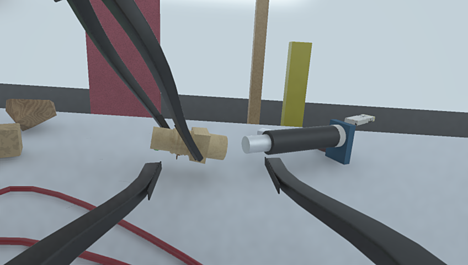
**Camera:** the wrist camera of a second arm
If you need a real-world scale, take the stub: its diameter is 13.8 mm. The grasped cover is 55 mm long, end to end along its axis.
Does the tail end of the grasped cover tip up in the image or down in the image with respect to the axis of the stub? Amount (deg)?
Up, 14°

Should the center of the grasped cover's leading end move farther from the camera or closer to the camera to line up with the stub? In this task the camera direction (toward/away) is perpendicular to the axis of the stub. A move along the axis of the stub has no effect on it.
Closer

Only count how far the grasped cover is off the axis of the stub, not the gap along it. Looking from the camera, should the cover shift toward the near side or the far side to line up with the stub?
Near side

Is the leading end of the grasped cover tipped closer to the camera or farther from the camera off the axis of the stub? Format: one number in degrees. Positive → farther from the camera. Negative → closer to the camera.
-10
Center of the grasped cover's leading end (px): (224, 147)
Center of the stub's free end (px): (245, 144)
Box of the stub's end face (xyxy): [241, 136, 250, 153]
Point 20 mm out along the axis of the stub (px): (222, 147)
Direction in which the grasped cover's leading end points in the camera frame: [0.95, 0.15, 0.26]
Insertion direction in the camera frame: [0.89, -0.07, 0.44]
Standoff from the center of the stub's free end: 17 mm
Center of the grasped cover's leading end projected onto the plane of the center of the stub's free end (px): (244, 145)
